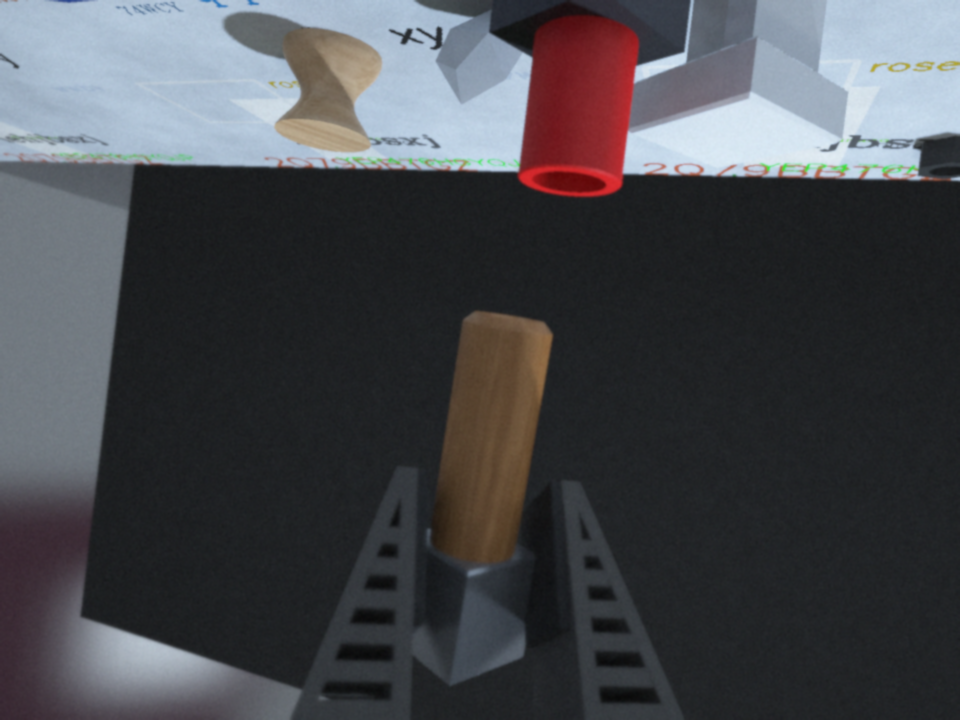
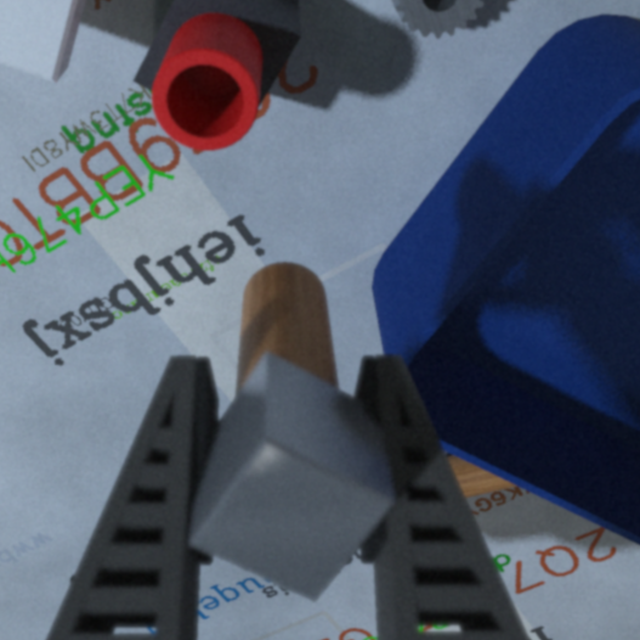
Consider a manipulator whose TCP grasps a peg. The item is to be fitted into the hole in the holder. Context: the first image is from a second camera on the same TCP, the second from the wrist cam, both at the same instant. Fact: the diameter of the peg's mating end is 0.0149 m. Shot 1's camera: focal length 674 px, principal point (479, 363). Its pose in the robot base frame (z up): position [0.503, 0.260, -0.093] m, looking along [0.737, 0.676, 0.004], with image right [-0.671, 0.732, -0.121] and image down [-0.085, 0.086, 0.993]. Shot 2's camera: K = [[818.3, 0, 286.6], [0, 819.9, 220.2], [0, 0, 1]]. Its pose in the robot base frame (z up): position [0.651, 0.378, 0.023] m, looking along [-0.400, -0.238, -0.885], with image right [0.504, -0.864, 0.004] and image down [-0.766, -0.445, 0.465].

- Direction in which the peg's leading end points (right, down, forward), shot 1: [0.16, -0.98, -0.12]
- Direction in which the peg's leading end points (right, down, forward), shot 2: [-0.02, -0.35, 0.94]
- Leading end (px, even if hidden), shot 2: (284, 296)
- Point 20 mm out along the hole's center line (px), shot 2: (195, 140)
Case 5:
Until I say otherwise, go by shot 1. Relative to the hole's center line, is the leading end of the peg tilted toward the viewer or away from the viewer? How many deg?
Toward, 7°
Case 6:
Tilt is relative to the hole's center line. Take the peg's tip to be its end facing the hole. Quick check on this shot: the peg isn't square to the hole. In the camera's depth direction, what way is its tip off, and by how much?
Toward the camera, 7°
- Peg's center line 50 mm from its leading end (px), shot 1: (462, 601)
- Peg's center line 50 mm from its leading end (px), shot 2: (290, 476)
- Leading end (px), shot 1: (509, 317)
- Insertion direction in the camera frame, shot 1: [0.12, -0.99, 0.00]
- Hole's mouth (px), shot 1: (569, 182)
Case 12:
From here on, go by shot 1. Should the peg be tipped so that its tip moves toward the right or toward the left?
Its tip should move toward the left.
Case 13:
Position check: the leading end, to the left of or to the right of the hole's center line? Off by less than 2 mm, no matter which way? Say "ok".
Left
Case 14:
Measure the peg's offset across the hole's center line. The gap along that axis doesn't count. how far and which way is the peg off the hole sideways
8 mm left
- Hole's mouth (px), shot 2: (205, 101)
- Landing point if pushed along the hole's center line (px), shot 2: (284, 216)
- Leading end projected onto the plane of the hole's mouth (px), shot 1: (532, 129)
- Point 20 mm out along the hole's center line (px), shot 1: (557, 278)
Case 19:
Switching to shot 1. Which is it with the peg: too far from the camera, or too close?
Too close to the camera, 29 mm.
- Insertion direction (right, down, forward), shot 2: [0.00, -0.47, 0.89]
